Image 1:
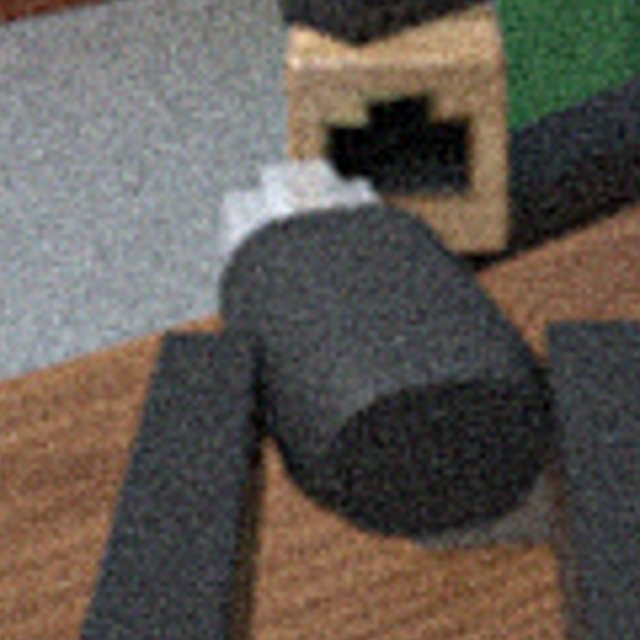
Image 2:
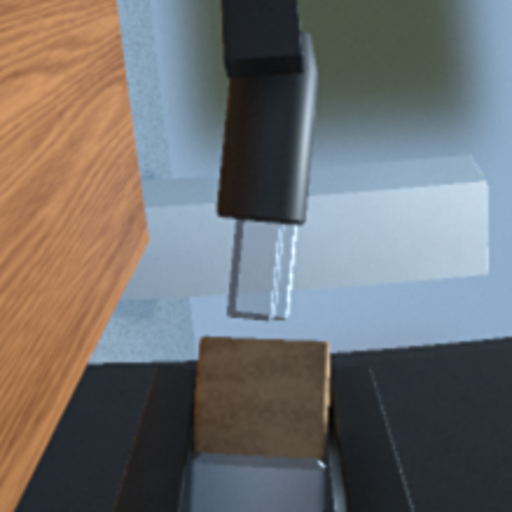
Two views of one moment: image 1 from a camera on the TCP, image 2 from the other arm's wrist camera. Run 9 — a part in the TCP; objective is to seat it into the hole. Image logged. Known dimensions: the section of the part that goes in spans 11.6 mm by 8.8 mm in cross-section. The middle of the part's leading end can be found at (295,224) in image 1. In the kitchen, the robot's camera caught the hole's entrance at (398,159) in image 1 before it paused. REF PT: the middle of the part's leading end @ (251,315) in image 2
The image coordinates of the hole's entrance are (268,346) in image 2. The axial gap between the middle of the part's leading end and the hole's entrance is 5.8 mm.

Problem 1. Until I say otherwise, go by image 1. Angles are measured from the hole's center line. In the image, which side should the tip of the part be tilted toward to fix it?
Right
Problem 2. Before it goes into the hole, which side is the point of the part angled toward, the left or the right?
It's angled toward the left.
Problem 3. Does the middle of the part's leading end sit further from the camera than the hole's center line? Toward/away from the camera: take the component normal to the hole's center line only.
Yes
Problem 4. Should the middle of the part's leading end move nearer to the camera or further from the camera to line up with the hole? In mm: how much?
4.0 mm nearer
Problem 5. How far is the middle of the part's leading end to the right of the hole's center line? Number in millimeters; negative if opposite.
-8.2
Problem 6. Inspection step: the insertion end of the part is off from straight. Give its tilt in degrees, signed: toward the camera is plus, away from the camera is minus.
-5°
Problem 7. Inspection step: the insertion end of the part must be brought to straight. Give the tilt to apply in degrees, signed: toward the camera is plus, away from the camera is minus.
5°
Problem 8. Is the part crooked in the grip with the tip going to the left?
Yes
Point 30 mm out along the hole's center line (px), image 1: (400,315)
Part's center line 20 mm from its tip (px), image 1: (349,313)
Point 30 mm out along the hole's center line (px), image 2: (278,153)
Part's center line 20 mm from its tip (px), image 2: (264,189)
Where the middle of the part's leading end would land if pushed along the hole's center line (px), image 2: (249,352)
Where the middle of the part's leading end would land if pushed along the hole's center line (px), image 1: (298,197)
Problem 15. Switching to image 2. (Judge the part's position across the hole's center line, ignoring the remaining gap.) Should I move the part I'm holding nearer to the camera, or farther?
I should move it nearer.
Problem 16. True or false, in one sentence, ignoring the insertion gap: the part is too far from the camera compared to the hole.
True, it is too far from the camera.
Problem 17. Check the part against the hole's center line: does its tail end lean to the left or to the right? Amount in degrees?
2 degrees right
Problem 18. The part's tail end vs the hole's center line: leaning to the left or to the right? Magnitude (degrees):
2 degrees right
